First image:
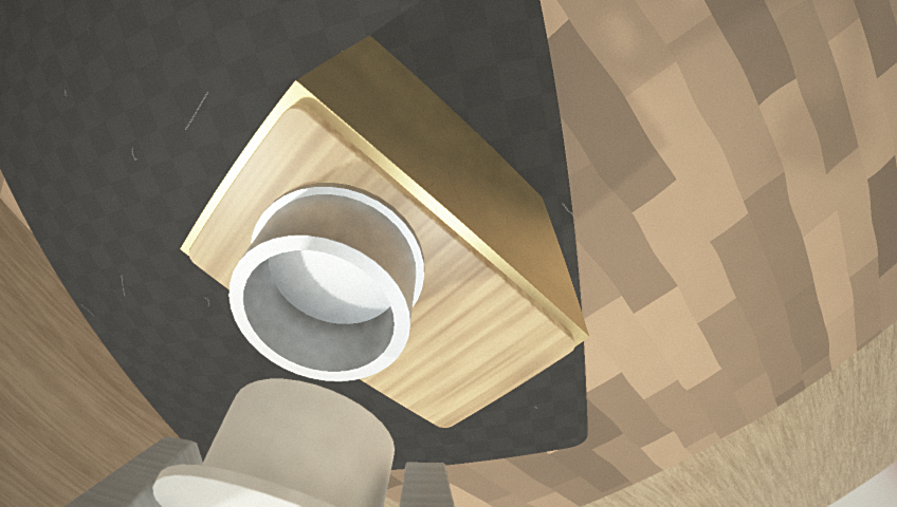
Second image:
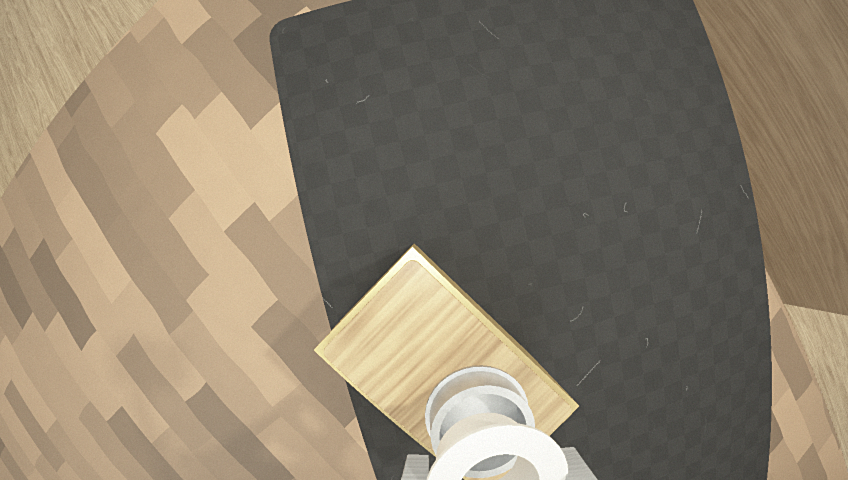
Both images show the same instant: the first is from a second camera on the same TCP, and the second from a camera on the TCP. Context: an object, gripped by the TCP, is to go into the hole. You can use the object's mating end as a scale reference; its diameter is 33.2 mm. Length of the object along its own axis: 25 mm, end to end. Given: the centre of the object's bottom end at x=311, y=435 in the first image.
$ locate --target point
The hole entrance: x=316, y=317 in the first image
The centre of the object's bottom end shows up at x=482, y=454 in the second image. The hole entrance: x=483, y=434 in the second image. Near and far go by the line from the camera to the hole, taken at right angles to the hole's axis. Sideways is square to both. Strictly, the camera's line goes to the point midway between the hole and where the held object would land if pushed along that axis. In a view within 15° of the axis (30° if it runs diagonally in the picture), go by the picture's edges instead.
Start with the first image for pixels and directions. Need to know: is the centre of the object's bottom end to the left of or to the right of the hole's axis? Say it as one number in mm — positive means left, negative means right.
-6.5

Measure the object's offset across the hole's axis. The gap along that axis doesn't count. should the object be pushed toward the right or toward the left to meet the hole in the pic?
toward the left

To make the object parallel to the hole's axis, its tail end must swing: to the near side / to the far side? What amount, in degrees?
Near side, 1.9°

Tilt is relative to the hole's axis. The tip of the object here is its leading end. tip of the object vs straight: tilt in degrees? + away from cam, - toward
-1.9°

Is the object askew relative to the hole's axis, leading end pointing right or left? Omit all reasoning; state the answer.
Right

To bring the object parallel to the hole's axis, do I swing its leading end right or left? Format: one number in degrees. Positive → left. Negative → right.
3.5

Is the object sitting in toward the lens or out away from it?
out

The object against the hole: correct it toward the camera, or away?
toward the camera
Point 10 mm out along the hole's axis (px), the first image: x=305, y=346
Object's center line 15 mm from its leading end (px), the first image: x=289, y=500
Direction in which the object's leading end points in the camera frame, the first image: [0.09, -0.54, 0.84]
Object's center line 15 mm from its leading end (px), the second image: x=492, y=475
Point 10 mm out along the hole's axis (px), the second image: x=487, y=444
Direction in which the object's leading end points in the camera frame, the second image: [-0.08, 0.00, 1.00]
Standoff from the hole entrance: 29.2 mm
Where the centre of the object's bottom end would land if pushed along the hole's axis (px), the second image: x=473, y=422
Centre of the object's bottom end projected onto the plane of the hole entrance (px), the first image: x=338, y=336
